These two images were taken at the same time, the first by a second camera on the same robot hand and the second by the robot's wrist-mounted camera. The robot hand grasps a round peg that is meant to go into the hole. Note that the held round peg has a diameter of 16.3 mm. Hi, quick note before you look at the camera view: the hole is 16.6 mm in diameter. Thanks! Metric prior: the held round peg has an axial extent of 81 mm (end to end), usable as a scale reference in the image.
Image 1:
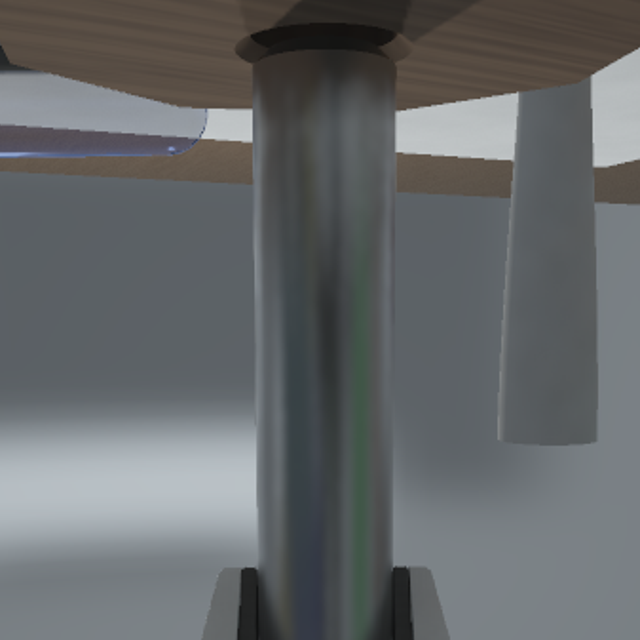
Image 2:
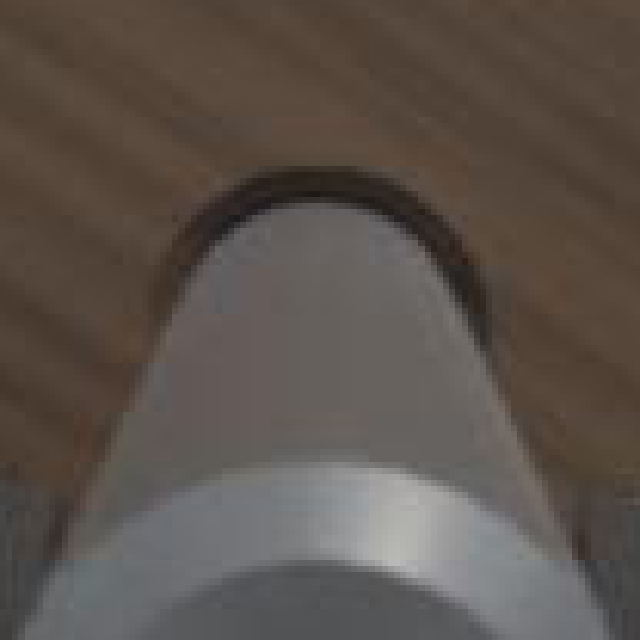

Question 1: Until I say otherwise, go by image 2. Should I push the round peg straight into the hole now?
Yes. It's lined up and straight, so push it straight in.
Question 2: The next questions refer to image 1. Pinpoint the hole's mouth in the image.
(324, 50)
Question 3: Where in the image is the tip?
(324, 51)
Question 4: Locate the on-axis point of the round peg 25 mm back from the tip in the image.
(324, 278)
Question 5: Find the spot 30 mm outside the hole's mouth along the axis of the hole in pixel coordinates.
(326, 320)
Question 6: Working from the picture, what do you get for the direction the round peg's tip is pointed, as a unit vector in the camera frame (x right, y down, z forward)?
[0.00, -0.99, -0.14]
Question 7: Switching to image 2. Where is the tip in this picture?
(317, 343)
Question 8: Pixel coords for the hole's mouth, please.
(317, 341)
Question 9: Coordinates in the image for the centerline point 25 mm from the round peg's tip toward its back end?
(317, 419)
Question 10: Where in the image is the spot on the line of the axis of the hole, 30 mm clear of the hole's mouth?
(313, 436)
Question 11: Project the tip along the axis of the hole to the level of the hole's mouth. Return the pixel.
(317, 343)
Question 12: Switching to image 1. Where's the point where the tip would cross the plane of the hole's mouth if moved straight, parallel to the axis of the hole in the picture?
(324, 50)
